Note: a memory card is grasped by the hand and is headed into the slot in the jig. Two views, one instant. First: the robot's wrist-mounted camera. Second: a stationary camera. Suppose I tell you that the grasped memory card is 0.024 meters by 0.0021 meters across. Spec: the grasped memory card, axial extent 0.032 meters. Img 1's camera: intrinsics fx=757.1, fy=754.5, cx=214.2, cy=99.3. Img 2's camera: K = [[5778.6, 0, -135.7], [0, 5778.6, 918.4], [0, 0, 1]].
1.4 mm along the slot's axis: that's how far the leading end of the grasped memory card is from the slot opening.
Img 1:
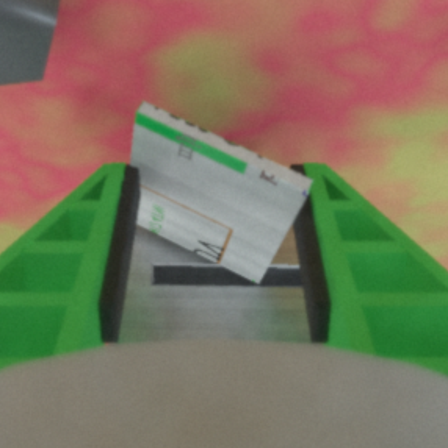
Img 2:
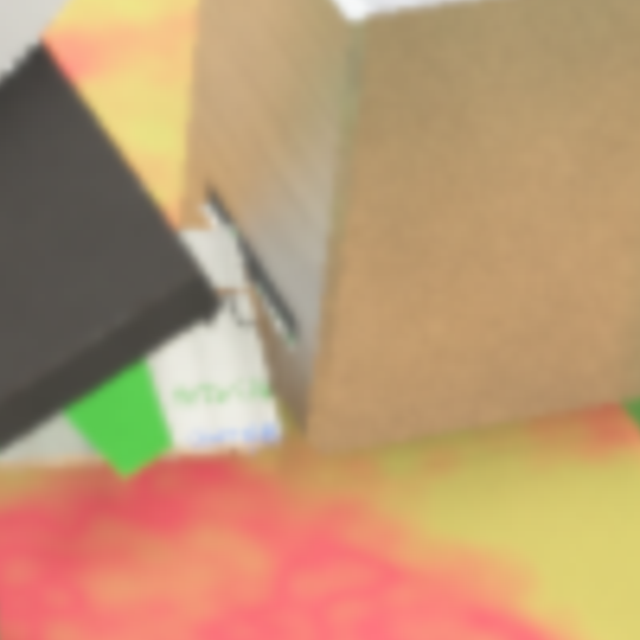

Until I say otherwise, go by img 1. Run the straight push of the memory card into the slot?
Not yet. Tilt the memory card's tail end 6.0 degrees to the left, pivoting on its leading end. Roll it 24.3 degrees anticlockwise, as seen from its tail end. Shift the memory card 0.0066 m to the right and 0.0038 m nearer to the camera. Then slide it straight in.

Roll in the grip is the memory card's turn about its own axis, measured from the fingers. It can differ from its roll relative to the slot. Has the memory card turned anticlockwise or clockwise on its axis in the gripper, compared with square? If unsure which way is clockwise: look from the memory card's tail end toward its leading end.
clockwise
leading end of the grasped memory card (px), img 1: [193, 245]
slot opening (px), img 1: [231, 275]
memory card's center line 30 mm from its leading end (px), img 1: [221, 153]
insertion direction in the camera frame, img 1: [-0.04, 0.58, 0.81]
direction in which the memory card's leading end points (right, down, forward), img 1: [-0.15, 0.55, 0.82]
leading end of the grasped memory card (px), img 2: [255, 336]
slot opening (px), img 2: [249, 262]
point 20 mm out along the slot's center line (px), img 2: [61, 294]
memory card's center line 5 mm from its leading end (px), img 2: [207, 340]
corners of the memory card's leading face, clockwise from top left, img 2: [234, 227], [281, 437], [276, 447], [230, 238]
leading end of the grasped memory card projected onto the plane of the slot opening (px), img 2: [268, 334]
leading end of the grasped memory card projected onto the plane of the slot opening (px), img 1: [193, 248]

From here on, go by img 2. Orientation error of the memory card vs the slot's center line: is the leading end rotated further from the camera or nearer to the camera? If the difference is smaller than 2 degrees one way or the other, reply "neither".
nearer

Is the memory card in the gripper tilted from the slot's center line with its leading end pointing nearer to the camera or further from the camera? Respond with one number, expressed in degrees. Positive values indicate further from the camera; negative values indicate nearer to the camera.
-3.4
